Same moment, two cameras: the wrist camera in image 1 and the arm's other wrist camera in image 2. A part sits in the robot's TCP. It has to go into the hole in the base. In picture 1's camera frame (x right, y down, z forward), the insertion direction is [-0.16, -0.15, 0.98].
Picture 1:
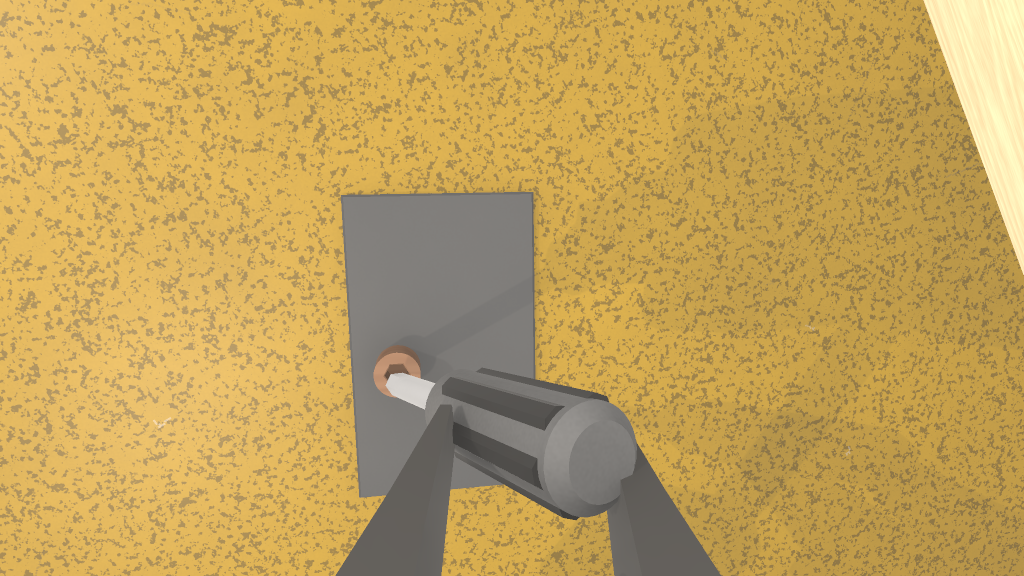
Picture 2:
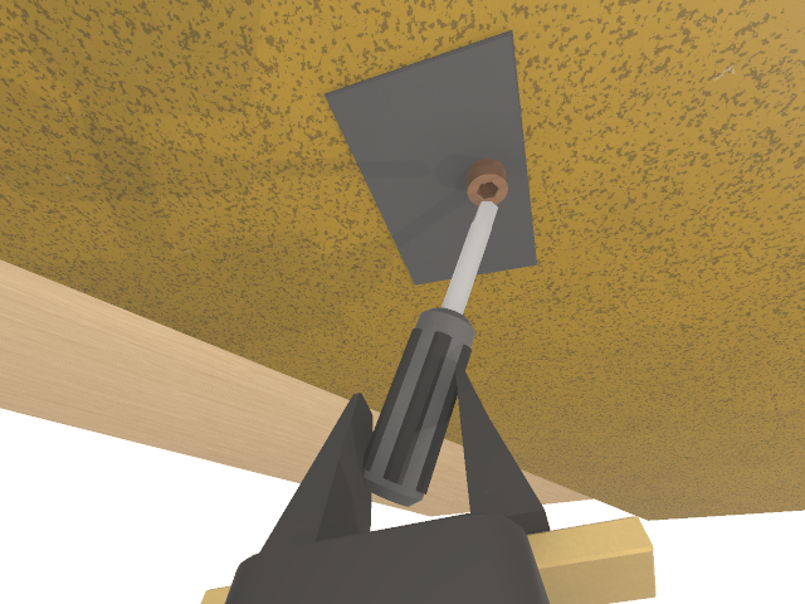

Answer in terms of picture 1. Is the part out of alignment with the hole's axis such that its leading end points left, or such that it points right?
Left

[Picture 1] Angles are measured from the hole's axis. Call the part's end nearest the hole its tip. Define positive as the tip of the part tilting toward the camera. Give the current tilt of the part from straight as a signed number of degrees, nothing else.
-12

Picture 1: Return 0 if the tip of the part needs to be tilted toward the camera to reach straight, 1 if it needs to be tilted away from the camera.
0
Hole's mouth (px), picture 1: (397, 375)
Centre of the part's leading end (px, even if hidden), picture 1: (396, 383)
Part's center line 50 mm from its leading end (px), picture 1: (458, 407)
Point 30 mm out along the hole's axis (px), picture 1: (393, 404)
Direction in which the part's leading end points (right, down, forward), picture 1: [-0.49, 0.02, 0.87]
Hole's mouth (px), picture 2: (487, 191)
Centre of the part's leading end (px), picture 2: (488, 206)
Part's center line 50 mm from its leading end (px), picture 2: (449, 318)
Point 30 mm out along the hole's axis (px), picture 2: (492, 242)
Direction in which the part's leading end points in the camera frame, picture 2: [0.35, -0.87, 0.35]
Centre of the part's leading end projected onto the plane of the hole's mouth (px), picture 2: (487, 191)
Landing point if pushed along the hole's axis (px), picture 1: (397, 375)

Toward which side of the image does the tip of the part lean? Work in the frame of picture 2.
Right
